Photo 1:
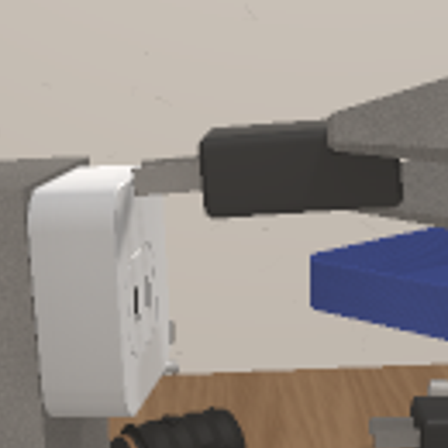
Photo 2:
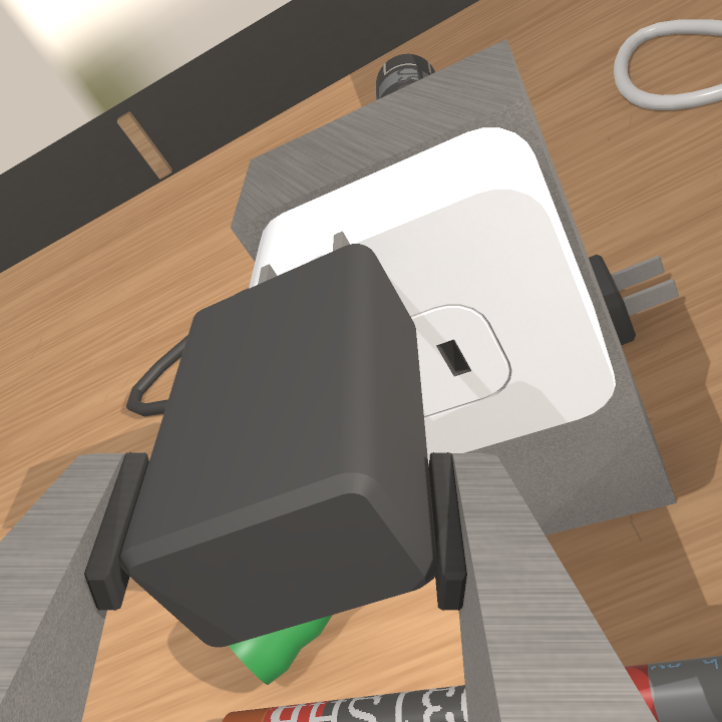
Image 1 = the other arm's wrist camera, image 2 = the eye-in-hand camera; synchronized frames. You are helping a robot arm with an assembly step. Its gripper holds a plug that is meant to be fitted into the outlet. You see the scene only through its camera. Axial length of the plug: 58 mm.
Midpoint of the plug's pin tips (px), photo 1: [137, 178]
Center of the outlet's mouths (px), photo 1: [142, 298]
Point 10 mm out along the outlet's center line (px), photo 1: [184, 298]
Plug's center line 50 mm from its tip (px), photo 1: [362, 161]
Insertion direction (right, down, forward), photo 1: [-0.97, -0.02, 0.25]
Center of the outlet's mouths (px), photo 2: [420, 369]
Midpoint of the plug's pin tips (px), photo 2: [311, 264]
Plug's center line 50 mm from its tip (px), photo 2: [284, 515]
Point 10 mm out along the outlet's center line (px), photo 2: [421, 410]
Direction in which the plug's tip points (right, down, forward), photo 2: [0.00, -0.61, 0.79]
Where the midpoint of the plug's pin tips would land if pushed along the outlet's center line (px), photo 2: [312, 256]
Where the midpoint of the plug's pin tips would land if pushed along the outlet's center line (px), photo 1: [129, 178]
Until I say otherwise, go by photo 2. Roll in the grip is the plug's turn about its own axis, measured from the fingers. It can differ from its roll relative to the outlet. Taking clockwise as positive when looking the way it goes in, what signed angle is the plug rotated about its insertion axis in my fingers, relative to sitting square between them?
-27°
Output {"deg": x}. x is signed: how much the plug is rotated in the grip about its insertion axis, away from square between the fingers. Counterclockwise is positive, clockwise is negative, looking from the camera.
{"deg": 27}
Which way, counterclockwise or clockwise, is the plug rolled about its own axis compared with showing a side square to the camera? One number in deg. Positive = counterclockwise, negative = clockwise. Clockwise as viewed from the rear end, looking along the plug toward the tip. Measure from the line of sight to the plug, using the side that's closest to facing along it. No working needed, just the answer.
34
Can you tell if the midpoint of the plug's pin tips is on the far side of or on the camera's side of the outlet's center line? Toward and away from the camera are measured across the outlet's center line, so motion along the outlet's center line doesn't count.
Camera's side
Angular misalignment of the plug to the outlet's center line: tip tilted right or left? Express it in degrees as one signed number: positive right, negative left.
-2
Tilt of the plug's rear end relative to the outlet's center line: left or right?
Right
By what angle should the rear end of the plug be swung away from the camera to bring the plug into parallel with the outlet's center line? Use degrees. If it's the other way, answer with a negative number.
4
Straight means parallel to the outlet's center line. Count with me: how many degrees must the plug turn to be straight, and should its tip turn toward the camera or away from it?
4 degrees, toward the camera.
